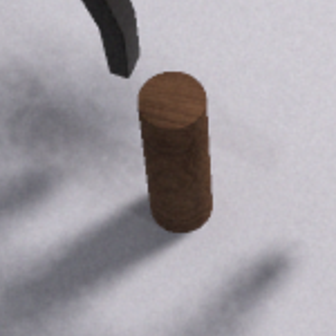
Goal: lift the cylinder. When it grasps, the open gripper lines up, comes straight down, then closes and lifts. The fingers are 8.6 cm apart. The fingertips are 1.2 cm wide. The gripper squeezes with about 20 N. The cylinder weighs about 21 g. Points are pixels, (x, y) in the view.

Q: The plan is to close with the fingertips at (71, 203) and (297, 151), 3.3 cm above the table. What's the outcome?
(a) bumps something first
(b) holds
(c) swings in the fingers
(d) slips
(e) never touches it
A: b
